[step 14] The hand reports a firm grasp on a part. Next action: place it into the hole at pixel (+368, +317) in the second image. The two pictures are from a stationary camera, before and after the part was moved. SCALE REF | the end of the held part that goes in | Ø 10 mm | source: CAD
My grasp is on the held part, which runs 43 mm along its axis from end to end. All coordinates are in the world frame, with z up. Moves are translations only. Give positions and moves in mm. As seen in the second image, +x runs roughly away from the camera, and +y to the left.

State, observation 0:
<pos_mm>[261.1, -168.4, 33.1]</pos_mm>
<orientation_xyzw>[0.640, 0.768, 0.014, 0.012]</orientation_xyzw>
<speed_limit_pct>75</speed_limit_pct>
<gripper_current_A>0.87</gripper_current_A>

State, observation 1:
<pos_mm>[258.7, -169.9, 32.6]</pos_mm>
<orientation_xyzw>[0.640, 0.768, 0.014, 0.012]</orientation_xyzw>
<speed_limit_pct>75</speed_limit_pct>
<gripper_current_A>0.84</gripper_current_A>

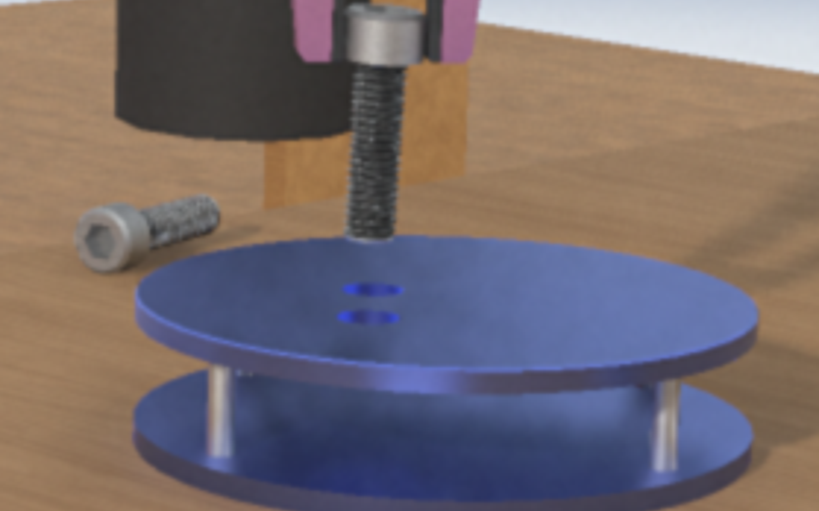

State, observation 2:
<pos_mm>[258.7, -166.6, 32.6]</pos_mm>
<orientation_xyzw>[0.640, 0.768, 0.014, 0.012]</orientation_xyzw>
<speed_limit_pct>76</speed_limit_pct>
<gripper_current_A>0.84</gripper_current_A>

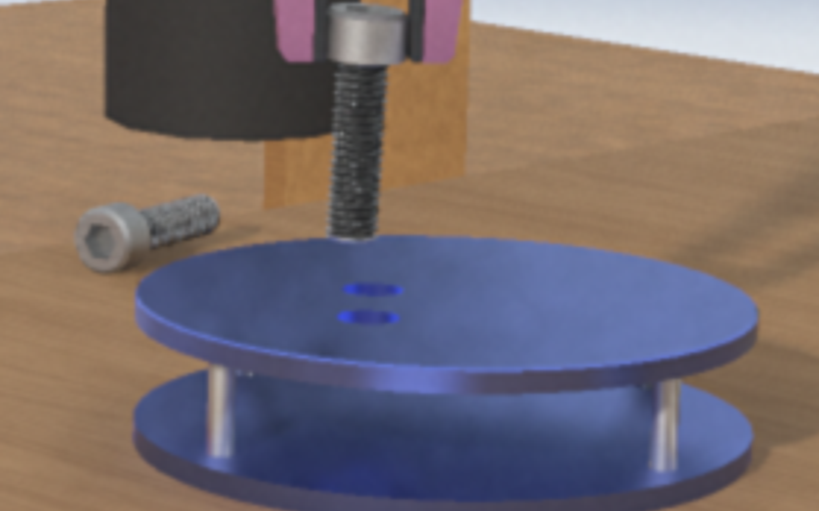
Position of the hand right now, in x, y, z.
[258.7, -166.6, 32.6]
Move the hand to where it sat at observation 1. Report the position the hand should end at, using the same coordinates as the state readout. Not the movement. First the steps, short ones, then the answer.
Now at [258.7, -166.6, 32.6]
Move by [0.0, -3.3, 0.0]
x: 258.7 + 0.0 = 258.7
y: -166.6 - 3.3 = -169.9
z: 32.6 + 0.0 = 32.6
Answer: [258.7, -169.9, 32.6]
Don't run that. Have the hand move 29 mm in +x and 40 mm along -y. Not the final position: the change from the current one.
[29.0, -40.0, 0.0]
